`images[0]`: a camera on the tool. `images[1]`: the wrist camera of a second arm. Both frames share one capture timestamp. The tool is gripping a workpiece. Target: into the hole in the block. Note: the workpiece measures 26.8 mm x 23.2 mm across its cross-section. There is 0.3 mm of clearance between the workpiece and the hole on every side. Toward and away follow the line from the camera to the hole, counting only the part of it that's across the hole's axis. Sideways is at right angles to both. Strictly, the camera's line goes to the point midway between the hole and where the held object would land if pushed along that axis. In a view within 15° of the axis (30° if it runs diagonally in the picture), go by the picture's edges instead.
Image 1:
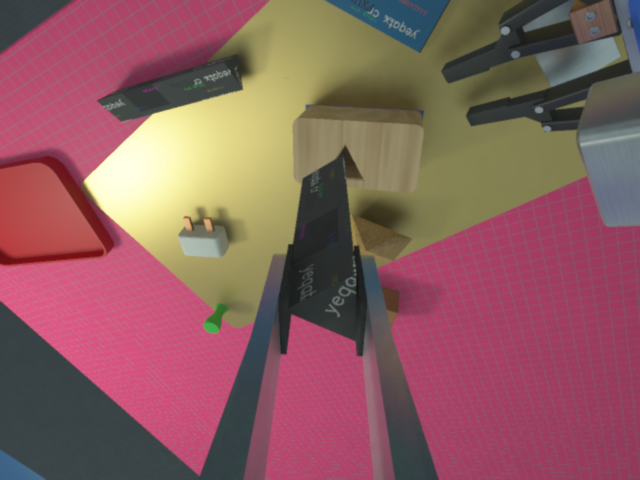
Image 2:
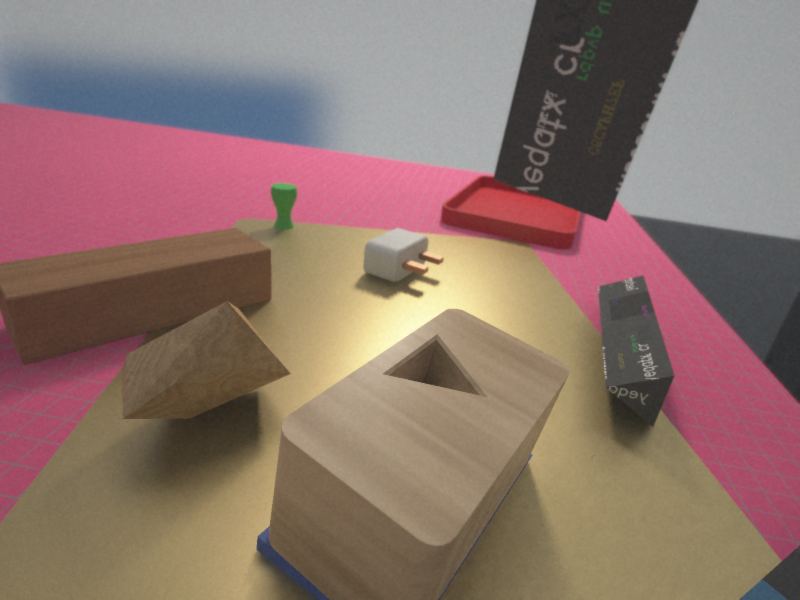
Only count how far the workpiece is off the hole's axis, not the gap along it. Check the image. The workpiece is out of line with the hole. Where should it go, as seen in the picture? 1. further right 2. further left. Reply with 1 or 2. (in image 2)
2
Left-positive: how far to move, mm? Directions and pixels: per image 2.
15 mm
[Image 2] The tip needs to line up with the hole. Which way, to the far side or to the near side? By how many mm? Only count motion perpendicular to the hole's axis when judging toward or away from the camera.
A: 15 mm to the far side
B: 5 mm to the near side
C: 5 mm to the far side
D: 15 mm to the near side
C
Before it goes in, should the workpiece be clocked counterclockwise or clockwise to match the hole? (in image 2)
counterclockwise
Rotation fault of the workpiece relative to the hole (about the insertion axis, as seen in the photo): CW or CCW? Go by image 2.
CW
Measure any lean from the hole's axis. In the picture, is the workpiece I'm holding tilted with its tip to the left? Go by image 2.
No
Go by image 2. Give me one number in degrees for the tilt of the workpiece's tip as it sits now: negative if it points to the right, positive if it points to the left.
-3°
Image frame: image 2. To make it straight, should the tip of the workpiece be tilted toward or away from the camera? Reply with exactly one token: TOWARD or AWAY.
TOWARD
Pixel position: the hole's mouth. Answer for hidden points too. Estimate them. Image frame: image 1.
(344, 167)
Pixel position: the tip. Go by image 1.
(329, 177)
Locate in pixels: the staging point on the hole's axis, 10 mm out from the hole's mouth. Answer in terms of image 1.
(342, 172)
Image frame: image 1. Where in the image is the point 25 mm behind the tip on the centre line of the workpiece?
(330, 195)
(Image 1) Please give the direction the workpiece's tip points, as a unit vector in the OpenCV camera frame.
[0.02, -0.49, 0.87]
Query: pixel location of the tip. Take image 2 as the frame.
(559, 188)
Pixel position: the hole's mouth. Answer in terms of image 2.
(435, 366)
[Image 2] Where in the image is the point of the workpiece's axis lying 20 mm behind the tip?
(588, 99)
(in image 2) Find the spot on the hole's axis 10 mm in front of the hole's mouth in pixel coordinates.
(444, 340)
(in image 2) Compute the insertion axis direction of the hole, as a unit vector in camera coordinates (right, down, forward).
[-0.22, 0.84, 0.49]
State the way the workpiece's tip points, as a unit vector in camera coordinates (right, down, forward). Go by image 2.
[-0.12, 0.77, 0.62]
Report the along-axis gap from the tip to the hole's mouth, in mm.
63
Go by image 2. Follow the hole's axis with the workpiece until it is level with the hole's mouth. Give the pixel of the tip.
(481, 393)
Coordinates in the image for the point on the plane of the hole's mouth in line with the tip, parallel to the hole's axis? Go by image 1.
(345, 145)
